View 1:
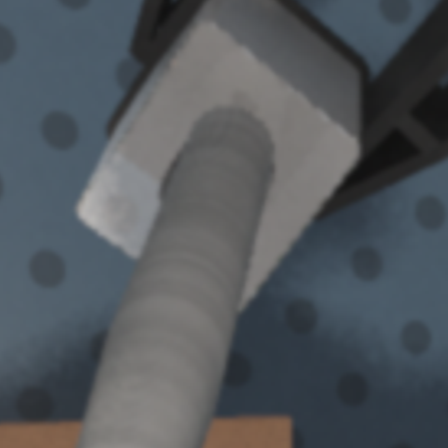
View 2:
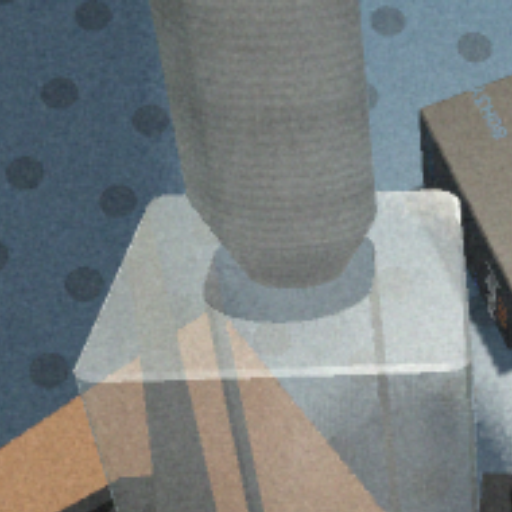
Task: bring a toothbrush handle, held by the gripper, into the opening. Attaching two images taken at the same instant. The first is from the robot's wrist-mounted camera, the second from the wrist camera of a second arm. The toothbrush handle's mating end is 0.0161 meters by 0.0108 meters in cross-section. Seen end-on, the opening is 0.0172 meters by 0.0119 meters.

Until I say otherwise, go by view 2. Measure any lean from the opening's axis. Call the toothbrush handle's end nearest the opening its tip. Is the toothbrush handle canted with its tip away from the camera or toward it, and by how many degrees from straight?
Tip toward the camera, 2°

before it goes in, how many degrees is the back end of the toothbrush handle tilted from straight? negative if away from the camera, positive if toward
-2°

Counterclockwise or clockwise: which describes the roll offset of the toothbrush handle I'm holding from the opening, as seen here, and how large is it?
Counterclockwise, 23°.

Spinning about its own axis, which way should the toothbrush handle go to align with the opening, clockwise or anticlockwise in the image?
It should go clockwise.

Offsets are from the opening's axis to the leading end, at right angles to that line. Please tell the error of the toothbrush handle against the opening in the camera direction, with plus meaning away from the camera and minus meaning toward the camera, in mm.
-3.8 mm

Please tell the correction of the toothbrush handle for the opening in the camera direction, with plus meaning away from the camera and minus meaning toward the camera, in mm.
+3.8 mm
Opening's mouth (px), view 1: (216, 182)
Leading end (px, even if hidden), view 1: (229, 162)
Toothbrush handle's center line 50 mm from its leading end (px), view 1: (176, 330)
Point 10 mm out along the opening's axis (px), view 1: (209, 208)
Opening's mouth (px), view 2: (291, 268)
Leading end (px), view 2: (288, 261)
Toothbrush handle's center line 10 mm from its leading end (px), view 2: (267, 106)
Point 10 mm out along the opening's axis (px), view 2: (270, 124)
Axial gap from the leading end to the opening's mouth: 2.2 mm
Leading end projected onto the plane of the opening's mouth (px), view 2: (292, 291)
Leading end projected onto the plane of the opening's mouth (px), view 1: (231, 157)

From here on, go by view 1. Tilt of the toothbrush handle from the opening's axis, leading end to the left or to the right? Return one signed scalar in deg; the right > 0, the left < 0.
1

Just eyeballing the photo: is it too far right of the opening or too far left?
It's too far right.
